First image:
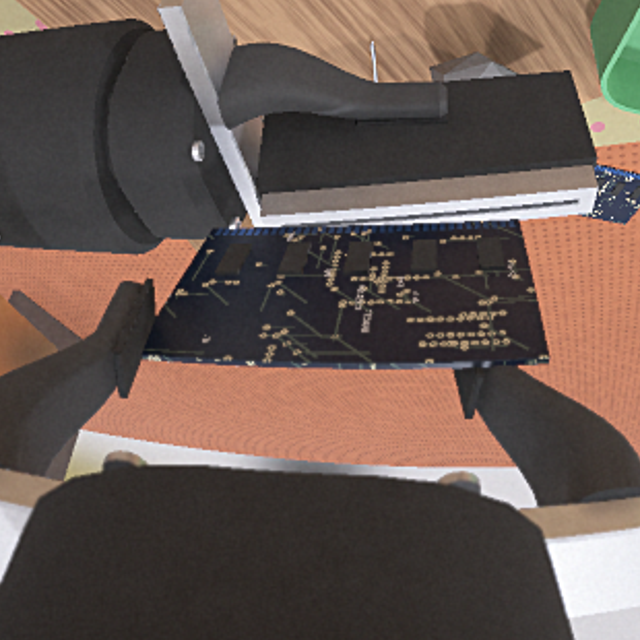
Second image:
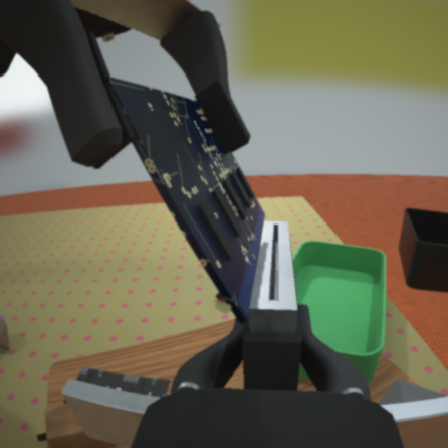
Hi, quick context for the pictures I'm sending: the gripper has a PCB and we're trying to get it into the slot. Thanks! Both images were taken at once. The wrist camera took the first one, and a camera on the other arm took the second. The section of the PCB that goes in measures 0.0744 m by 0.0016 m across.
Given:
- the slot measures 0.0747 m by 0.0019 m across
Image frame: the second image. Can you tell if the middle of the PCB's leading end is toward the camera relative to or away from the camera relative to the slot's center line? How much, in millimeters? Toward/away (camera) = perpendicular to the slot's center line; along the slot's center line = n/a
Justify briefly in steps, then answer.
The second image: leading end at (257, 250), slot at (275, 249)
The first image: leading end at (361, 227), slot at (430, 216)
Let g be the gap along the axis, d the offset away from the second image's camera, and s the offset to the right in the second image
s ≈ -5.7 mm
In the second image it looks -0.3 mm out along the axis: 0.95 g + 0.32 d + 0.01 s = -0.3
In the first image it looks -16.4 mm across the axis (right is positive): 1.0 d + 0.02 s = -16.4
Solving: g = 5.2 mm, d = -16.3 mm
Answer: Toward, 16.3 mm
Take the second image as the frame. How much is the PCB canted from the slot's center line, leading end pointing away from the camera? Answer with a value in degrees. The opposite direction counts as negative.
2
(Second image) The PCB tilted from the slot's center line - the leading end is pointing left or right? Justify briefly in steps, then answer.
Leading end at (257, 250)
50 mm back along its center line: (174, 97)
If it were straight, that would be at (261, 75)
The difference has a component of 86.6 px left
At about 3.59 px/mm, that's 86.6 / 3.59 = 24.1 mm
Its rear end leans asin(24.1 / 50) = 29° that way, so its leading end points right
Answer: Right
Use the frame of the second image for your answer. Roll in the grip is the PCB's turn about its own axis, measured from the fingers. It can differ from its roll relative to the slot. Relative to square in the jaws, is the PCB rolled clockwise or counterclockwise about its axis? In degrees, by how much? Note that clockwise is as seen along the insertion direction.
Counterclockwise, 10°
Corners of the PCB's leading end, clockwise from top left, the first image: (218, 227), (512, 218), (512, 224), (220, 233)
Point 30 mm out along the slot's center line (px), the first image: (438, 327)
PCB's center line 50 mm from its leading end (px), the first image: (330, 363)
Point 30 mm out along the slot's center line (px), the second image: (278, 162)
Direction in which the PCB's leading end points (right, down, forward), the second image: [0.45, 0.85, 0.28]
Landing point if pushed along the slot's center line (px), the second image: (257, 266)
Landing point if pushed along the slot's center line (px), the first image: (361, 209)
